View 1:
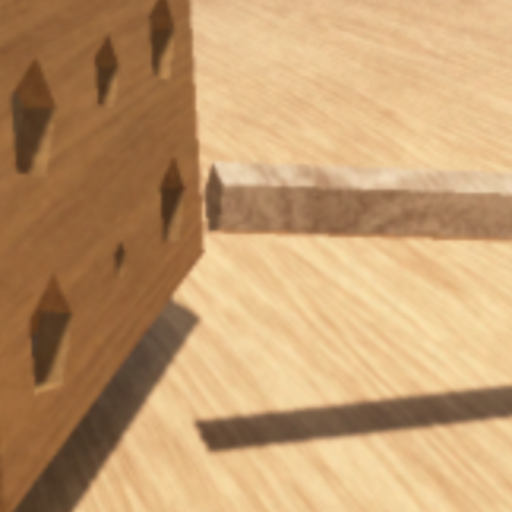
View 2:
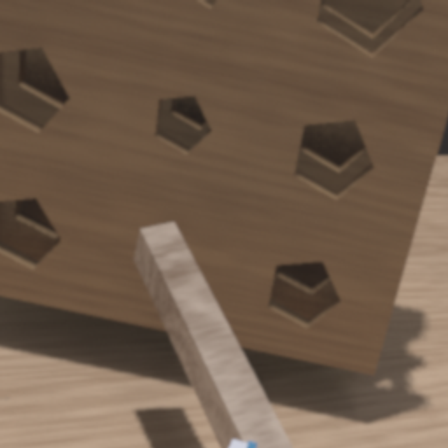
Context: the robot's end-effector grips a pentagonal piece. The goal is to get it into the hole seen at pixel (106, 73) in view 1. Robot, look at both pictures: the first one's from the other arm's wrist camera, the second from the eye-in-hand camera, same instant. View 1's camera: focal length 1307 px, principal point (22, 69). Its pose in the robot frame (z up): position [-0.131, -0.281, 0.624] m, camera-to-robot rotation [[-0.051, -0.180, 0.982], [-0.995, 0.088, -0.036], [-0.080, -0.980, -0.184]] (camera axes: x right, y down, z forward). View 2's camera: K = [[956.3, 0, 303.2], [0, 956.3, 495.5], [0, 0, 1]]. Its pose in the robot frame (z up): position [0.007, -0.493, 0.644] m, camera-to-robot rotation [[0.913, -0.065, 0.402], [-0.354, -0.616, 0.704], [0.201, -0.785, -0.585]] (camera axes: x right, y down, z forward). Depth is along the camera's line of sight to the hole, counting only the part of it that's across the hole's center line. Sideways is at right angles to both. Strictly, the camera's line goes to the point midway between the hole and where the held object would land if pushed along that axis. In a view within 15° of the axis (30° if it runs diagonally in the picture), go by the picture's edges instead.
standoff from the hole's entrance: 15.5 mm
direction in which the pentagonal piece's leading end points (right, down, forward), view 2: [-0.37, -0.72, 0.59]
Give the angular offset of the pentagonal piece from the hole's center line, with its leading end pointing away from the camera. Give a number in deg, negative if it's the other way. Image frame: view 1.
-29
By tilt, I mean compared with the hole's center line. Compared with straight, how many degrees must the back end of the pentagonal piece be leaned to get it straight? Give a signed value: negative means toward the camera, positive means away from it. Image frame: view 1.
-29°
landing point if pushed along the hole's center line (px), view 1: (116, 196)
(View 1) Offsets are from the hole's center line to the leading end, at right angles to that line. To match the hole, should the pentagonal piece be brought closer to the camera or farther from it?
Closer
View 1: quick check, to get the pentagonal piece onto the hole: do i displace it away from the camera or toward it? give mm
toward the camera, 5.7 mm
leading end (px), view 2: (159, 245)
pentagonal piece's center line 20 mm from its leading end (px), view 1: (338, 203)
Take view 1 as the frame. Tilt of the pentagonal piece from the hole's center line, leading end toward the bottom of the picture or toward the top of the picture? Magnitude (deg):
1° up
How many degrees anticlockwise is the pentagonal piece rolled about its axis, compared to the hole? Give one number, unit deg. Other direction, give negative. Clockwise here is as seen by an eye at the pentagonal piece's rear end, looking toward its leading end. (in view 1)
-5
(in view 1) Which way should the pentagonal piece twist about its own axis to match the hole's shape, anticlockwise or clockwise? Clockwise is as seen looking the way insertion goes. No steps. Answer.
anticlockwise
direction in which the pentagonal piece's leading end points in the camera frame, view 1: [-0.99, -0.04, -0.11]
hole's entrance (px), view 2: (181, 123)
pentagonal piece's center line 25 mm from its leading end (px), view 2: (197, 321)
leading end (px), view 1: (213, 199)
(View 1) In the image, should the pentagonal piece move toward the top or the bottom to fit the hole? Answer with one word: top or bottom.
top
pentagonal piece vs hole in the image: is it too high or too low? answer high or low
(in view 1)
low
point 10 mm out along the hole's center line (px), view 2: (173, 137)
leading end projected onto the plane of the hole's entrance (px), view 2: (172, 218)
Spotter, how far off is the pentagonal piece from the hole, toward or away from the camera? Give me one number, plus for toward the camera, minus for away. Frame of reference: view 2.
-18.5 mm
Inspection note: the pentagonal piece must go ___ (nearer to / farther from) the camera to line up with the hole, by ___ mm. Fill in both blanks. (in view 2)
Nearer to, 18.5 mm
